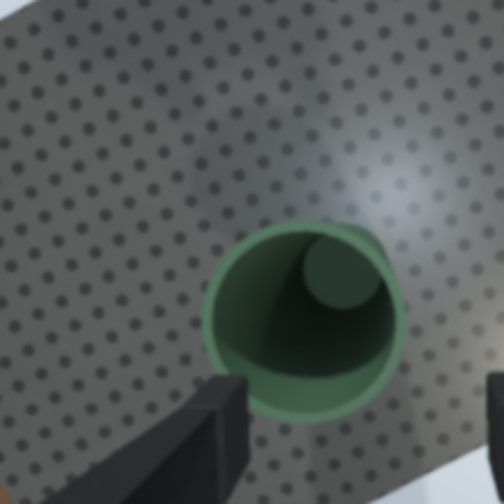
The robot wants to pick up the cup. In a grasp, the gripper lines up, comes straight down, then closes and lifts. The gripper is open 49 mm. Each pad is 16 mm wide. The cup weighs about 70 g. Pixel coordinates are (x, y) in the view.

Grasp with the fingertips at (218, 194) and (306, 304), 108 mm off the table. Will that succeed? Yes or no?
Yes
